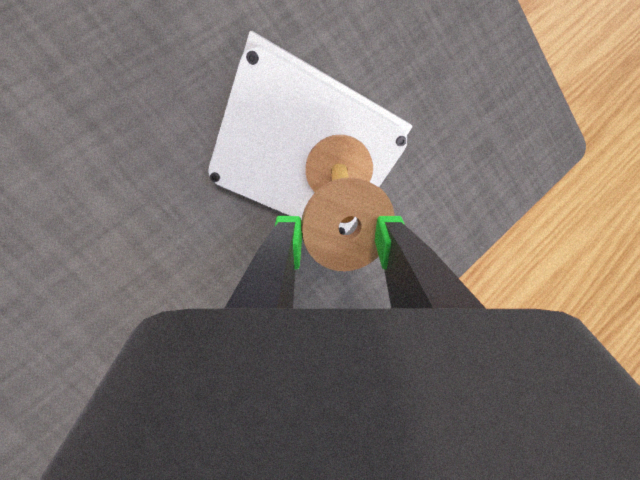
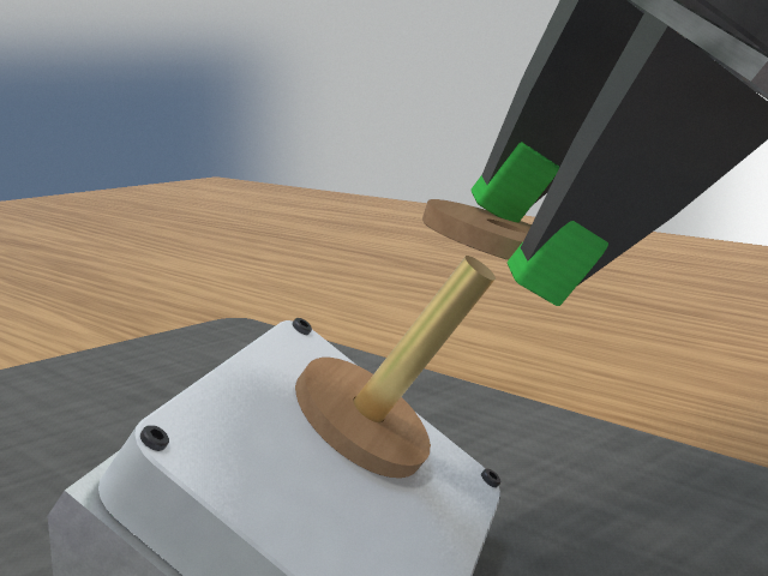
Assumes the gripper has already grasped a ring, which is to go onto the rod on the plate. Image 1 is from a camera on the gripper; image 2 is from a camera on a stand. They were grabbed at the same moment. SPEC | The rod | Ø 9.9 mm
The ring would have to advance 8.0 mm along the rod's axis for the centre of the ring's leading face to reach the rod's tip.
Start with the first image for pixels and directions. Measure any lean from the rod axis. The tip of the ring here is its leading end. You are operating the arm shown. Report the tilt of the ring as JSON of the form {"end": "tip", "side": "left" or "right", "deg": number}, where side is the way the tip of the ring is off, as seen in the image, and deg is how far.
{"end": "tip", "side": "left", "deg": 15}
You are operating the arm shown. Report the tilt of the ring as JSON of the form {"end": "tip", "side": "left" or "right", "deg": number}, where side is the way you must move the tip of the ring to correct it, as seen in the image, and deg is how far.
{"end": "tip", "side": "right", "deg": 15}
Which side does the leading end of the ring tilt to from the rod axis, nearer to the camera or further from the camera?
further
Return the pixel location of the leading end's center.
(346, 224)
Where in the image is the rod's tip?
(345, 214)
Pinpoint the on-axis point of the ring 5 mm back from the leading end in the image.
(350, 227)
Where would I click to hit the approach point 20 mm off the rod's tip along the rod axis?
(348, 239)
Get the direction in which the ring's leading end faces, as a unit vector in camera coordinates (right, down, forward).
[-0.22, -0.34, 0.91]
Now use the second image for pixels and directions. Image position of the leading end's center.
(499, 244)
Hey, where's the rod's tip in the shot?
(480, 267)
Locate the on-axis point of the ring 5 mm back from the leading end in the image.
(505, 226)
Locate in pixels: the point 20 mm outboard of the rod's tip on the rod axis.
(527, 207)
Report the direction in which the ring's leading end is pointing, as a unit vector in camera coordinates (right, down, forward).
[-0.29, 0.93, 0.22]
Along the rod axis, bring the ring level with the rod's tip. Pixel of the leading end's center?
(481, 268)
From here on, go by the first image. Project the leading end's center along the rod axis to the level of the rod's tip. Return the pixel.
(345, 215)
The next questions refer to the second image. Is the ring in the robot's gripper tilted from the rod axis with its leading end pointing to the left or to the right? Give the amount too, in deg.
right, 19°
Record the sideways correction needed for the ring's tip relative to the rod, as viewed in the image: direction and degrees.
Left, 19°
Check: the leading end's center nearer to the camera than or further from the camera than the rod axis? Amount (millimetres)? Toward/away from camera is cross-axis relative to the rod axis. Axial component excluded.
further, 0.2 mm
